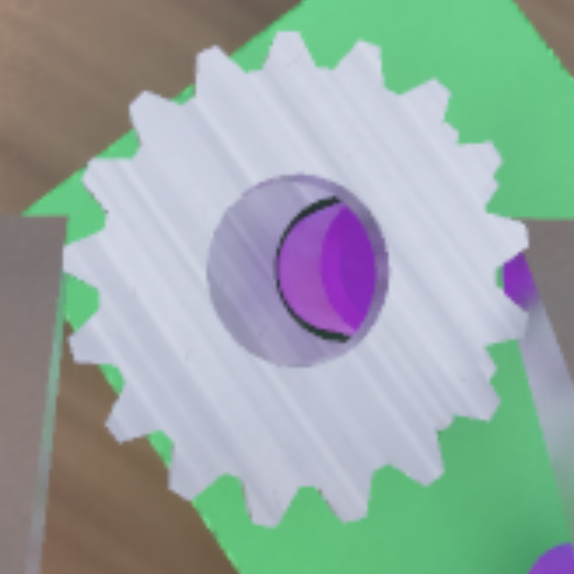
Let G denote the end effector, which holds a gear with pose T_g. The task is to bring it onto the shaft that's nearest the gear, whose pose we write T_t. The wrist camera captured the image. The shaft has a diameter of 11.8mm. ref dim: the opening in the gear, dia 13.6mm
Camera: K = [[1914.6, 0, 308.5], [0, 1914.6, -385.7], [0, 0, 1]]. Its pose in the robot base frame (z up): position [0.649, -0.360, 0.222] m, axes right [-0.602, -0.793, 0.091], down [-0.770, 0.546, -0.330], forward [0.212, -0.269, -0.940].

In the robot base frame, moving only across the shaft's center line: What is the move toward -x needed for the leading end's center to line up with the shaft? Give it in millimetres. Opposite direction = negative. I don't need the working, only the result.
+5
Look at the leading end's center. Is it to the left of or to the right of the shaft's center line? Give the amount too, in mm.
left, 8 mm
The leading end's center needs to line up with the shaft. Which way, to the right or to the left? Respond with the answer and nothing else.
right
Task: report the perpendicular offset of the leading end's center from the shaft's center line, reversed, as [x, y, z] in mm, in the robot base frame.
[-4.6, -7.1, 0.0]
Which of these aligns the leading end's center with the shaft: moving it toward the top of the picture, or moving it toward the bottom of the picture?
up
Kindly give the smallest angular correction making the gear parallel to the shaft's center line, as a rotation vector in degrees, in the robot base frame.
[0, -1, 0]
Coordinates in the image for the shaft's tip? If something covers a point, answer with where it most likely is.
(395, 263)
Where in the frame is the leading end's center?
(289, 272)
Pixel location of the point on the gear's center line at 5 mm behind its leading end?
(294, 270)
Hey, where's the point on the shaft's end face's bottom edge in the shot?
(396, 324)
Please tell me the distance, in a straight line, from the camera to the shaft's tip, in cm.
16.1 cm
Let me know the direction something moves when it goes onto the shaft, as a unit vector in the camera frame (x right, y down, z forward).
[-0.09, 0.33, 0.94]
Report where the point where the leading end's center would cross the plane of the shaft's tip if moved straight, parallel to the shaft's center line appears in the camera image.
(289, 272)
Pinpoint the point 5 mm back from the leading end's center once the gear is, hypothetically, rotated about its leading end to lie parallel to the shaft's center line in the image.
(295, 271)
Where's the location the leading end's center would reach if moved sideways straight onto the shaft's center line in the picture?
(396, 263)
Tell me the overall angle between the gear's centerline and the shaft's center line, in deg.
1°
